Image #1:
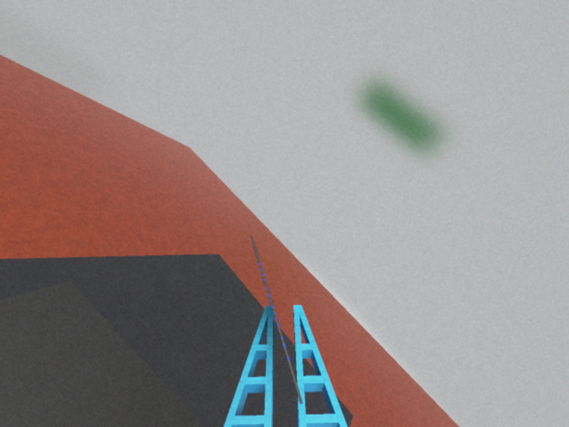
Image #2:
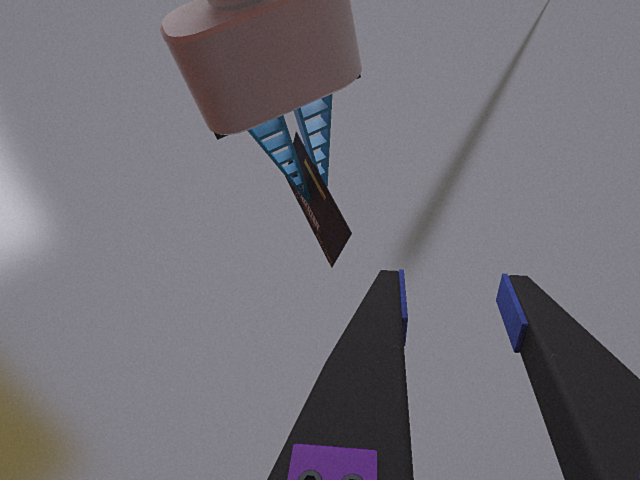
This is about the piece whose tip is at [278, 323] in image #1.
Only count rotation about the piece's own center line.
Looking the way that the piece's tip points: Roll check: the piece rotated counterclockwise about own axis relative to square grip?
yes
